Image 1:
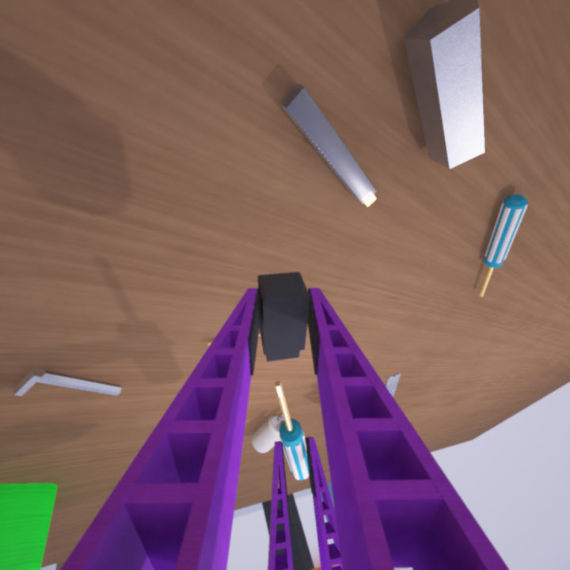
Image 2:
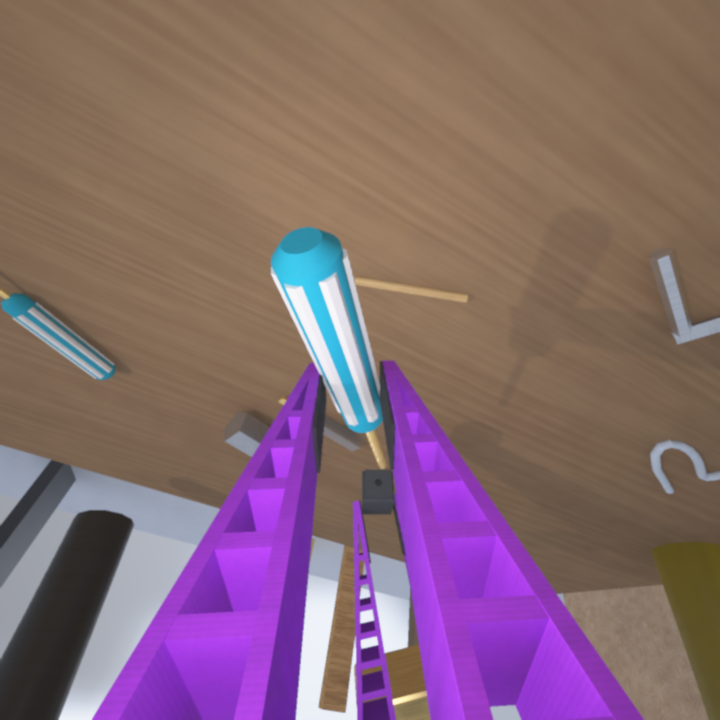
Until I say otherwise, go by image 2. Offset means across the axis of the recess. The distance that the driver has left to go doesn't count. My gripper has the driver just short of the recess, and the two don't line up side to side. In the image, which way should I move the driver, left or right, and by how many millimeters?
Left, 1.0 mm

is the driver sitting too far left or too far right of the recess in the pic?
too far right

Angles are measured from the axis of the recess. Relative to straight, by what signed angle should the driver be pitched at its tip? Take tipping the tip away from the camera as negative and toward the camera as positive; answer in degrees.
+2°

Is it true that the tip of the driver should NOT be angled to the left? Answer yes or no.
no

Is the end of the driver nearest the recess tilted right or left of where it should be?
right

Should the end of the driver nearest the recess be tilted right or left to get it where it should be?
left
